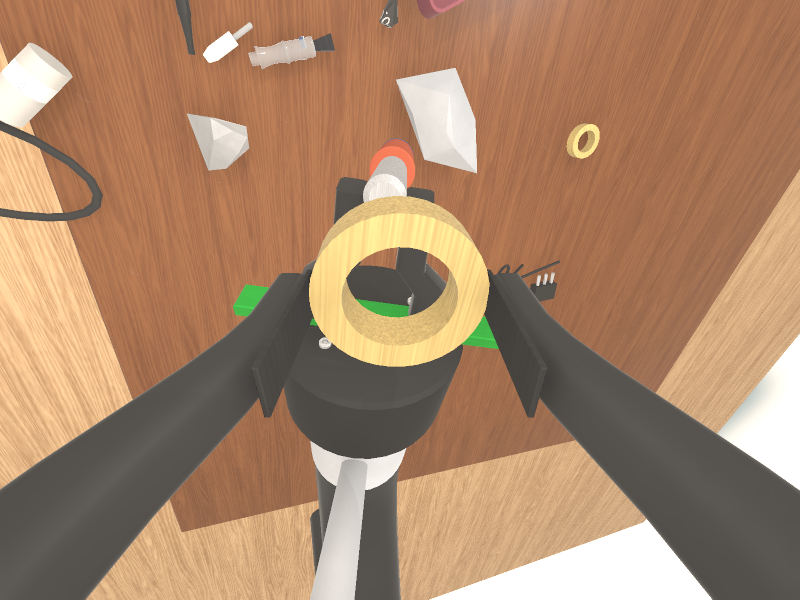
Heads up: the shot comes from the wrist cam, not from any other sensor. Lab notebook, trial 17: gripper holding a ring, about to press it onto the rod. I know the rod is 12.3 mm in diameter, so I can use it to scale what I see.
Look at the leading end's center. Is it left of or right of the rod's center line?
right
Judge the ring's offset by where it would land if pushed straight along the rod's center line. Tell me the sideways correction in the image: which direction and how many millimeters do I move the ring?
Left, 6.2 mm
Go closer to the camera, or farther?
Closer.
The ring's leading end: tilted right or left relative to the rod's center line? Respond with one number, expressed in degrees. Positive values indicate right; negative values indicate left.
-5
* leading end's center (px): (397,275)
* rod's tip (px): (384,198)
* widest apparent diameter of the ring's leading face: 159 px
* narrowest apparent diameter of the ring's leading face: 140 px
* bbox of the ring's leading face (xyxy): [317, 195, 475, 337]
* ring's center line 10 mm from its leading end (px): (399,298)
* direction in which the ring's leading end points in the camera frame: [-0.05, -0.55, 0.83]
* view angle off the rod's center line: 12°
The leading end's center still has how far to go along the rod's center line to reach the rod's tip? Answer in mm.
Unclear from nearly end-on: probably 20 to 31 mm. A look from the side would settle it.
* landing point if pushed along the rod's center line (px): (399,243)
